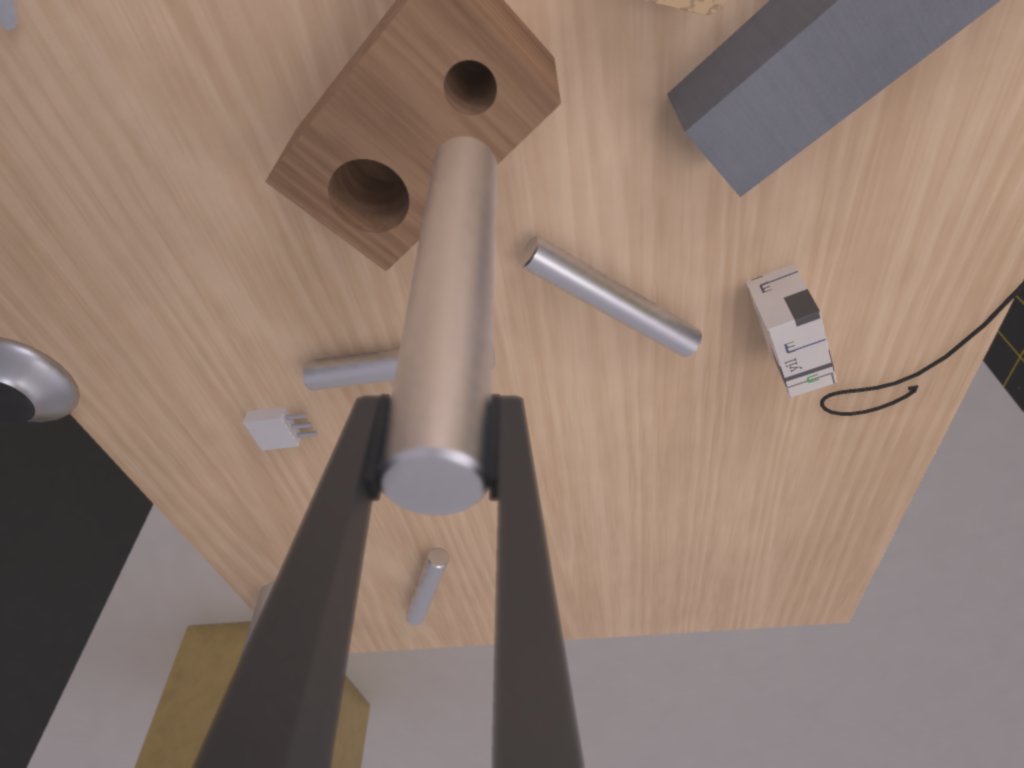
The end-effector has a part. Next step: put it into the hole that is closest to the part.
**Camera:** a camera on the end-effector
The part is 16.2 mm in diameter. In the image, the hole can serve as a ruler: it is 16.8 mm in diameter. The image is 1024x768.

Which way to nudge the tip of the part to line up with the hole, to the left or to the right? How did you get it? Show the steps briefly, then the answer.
Tip at (465, 166), hole at (470, 88)
Gap along the axis ≈ 53.2 mm
Pushed straight in, it lands at (474, 88)
Its miss has a component of 3.9 px to the right
Scale that way ≈ 3.21 px/mm
Offset = 3.9 / 3.21 = 1.2 mm
Final answer: Left
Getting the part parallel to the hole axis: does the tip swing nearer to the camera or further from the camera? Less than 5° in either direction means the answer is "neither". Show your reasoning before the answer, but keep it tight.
If it were straight, the part would be seen about 26° from end-on
It's seen about 26° from end-on
Its rear end leans 26 - 26 = 0°
Final answer: neither
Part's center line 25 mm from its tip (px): (460, 217)
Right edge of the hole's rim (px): (496, 93)
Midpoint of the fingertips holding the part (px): (441, 405)
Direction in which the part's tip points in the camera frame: [0.00, -0.71, 0.70]
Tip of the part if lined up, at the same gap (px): (460, 165)
